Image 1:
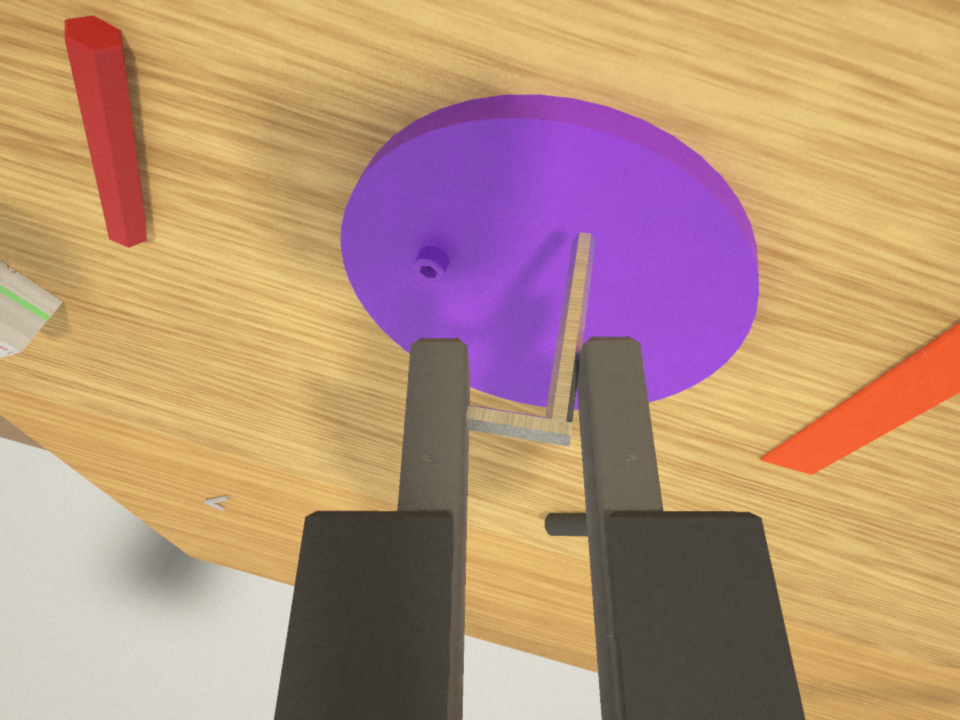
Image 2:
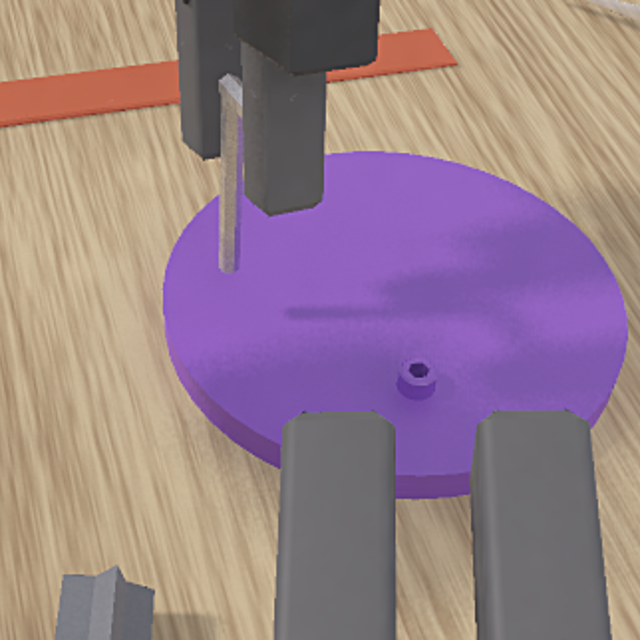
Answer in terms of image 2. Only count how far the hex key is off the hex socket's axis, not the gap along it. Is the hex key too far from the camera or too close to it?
Too far from the camera, by 16 mm.

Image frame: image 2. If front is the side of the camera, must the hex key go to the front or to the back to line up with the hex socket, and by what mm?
To the front, 16 mm.

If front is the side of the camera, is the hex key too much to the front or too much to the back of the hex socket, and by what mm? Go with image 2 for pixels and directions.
Too much to the back, 16 mm.

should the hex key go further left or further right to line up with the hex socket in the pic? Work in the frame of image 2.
further right

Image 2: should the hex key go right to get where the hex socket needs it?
yes

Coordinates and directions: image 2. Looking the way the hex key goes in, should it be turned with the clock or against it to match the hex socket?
Against it

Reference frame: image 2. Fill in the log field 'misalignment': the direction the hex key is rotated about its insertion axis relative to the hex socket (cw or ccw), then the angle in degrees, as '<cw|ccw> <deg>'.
cw 12

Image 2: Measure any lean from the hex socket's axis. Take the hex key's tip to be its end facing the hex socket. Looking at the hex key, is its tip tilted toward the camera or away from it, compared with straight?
toward
